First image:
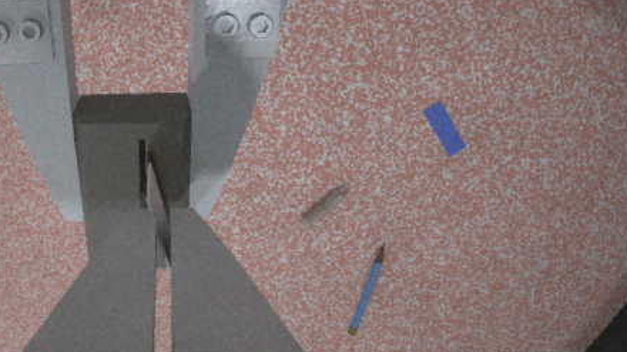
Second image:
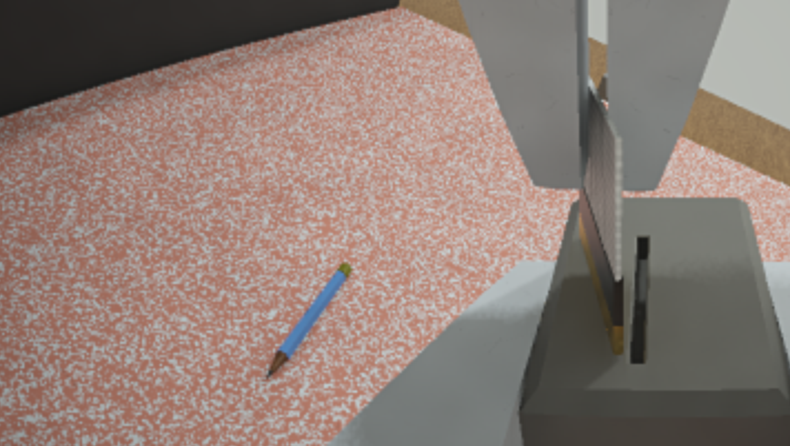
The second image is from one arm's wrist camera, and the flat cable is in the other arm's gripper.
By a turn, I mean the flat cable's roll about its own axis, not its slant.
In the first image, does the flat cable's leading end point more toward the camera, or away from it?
away
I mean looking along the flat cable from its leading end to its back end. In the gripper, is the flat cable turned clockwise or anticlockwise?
clockwise
